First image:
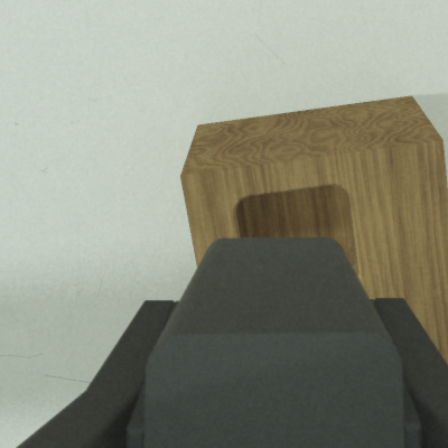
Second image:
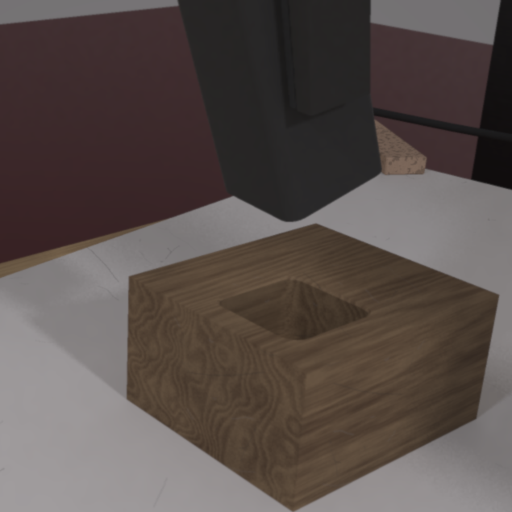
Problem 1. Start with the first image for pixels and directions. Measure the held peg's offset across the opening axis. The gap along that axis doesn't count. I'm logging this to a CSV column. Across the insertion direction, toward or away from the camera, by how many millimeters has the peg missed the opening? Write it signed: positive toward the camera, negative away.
6.4
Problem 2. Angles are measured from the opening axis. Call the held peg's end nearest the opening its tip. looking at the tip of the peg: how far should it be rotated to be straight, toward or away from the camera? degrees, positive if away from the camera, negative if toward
-19°
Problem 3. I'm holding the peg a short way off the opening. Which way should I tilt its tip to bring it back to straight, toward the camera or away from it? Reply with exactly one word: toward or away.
toward
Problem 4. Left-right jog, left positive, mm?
-6.1 mm
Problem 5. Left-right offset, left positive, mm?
6.1 mm
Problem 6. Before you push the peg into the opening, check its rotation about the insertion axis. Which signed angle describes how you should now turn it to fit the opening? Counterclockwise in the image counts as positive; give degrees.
+8°
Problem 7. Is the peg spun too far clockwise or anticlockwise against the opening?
clockwise
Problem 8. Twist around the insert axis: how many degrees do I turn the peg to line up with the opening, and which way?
8°, counterclockwise
